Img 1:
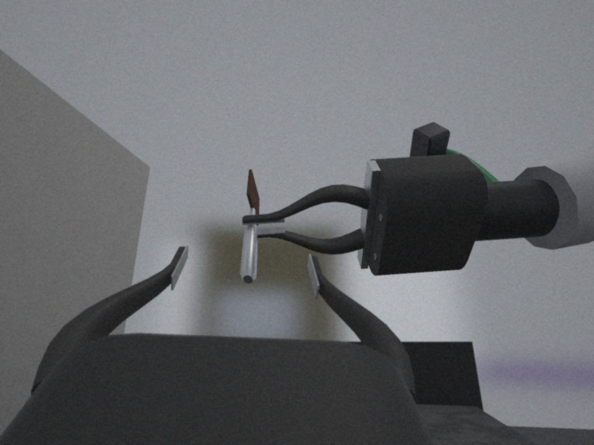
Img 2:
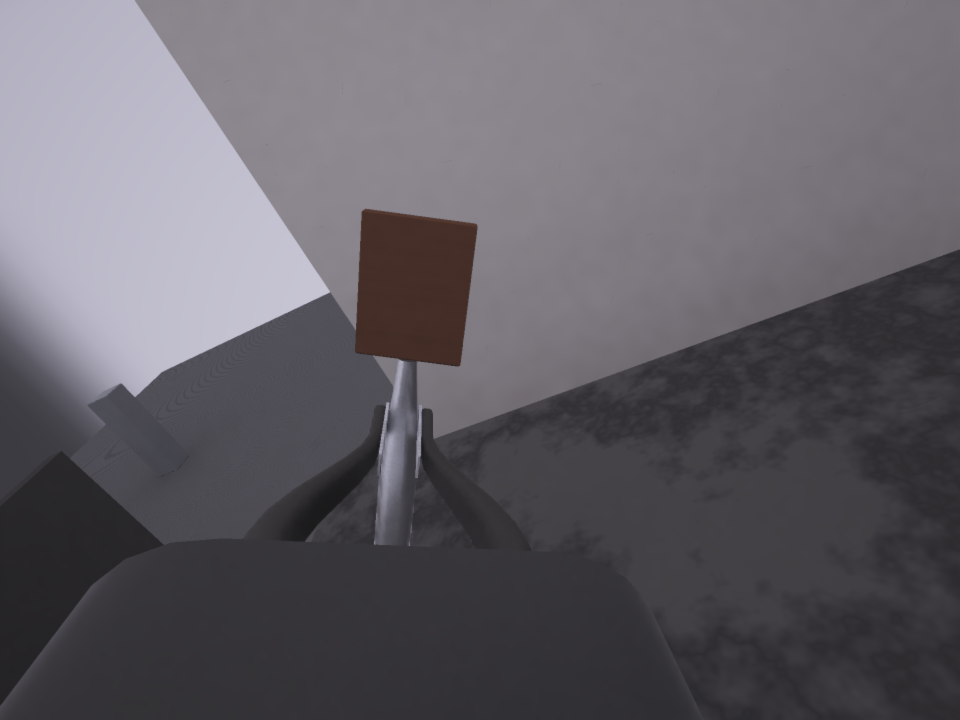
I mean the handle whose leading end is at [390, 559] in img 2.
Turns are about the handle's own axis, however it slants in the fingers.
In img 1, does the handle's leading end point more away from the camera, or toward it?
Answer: Toward
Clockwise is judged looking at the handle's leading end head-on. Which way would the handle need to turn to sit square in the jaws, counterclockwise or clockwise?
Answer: Clockwise
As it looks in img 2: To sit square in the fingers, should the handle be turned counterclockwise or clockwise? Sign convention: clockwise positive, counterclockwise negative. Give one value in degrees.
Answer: -7.0
